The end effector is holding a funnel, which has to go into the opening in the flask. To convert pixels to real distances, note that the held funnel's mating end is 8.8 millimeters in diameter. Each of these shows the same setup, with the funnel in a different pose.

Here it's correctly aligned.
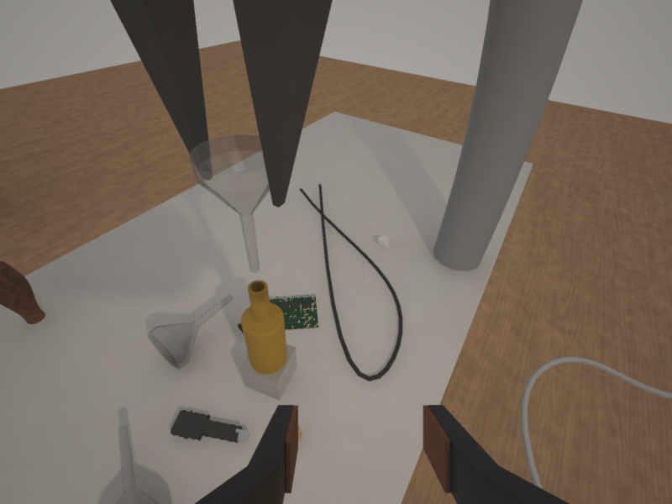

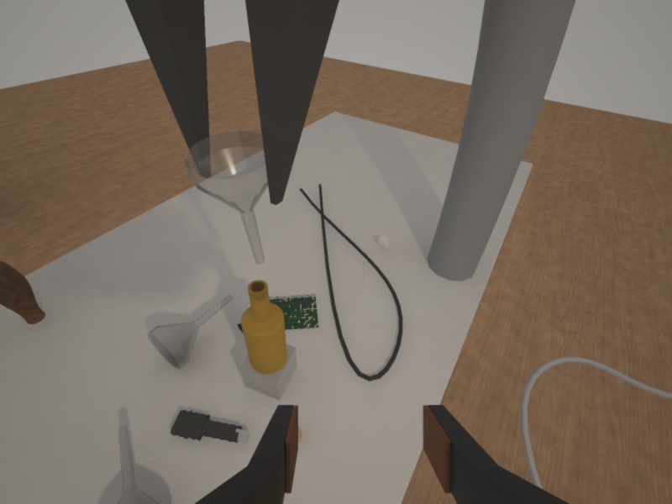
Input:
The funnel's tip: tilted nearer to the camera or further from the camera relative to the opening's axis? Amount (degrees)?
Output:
4.7° further
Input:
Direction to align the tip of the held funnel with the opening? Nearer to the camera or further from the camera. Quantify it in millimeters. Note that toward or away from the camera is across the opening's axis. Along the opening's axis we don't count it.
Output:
7.2 mm nearer
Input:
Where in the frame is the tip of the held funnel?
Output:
[260, 260]
